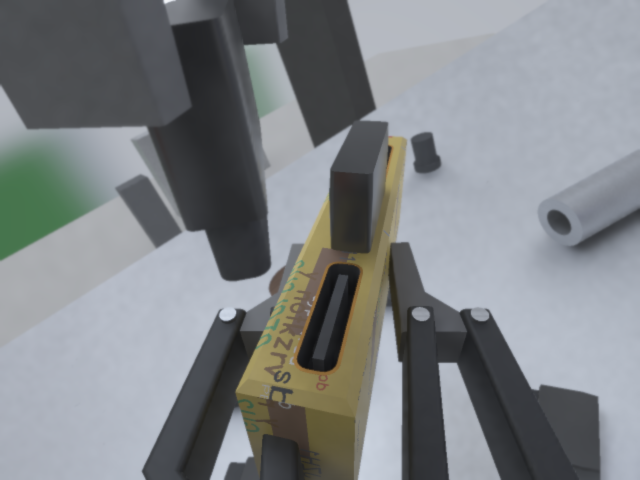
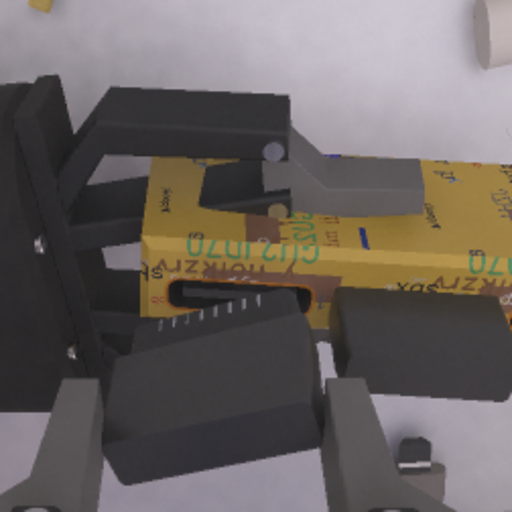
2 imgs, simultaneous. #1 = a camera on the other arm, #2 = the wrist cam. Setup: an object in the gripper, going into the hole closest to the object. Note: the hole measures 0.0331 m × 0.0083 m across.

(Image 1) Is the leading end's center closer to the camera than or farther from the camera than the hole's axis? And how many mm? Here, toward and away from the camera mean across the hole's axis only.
0.9 mm closer
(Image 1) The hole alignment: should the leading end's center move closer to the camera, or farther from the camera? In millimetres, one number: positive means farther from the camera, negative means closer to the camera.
0.9
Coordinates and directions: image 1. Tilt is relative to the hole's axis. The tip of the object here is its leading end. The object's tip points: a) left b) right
b
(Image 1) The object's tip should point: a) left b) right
a
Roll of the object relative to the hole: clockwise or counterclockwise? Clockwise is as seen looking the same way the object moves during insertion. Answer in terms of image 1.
Counterclockwise
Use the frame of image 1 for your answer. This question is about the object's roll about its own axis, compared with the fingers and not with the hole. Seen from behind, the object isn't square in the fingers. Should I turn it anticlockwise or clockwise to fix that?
clockwise
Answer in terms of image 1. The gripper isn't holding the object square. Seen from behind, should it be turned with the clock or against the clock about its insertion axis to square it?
It should be turned with the clock.
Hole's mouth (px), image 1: (332, 309)
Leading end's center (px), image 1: (246, 221)
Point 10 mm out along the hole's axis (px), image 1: (331, 276)
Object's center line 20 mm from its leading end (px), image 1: (217, 113)
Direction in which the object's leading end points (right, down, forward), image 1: [0.11, 0.80, 0.59]
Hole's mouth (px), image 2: (239, 297)
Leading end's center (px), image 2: (215, 322)
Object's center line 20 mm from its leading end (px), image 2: (212, 389)
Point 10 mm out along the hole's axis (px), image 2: (239, 325)
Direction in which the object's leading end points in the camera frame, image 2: [0.09, -0.64, 0.76]
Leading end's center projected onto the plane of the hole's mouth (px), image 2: (216, 244)
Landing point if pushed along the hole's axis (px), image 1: (263, 320)
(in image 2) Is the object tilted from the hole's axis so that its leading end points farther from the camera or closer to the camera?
Farther
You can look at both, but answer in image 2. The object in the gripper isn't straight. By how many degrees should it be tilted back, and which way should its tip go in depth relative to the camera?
4°, tip toward the camera
